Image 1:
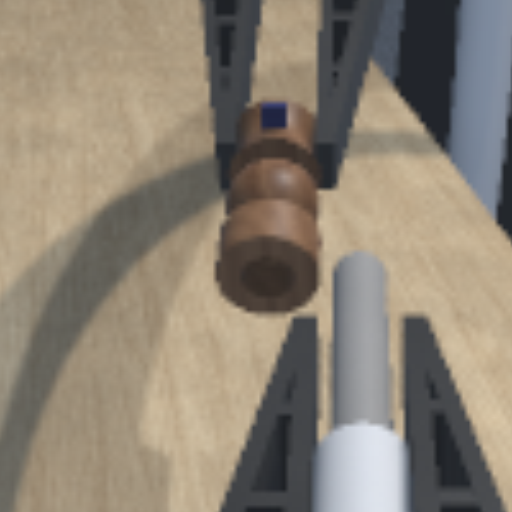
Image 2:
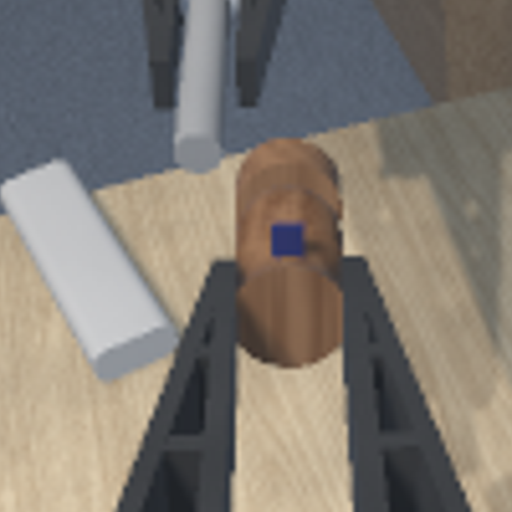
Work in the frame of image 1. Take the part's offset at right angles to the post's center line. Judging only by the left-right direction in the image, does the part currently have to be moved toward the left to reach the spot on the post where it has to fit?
No
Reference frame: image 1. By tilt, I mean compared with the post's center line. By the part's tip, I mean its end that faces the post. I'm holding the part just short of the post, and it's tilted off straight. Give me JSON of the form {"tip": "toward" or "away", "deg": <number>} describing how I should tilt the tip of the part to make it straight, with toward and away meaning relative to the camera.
{"tip": "toward", "deg": 12}
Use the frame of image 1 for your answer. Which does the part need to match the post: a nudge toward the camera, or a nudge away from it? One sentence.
It needs a nudge toward the camera.
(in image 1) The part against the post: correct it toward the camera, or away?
toward the camera
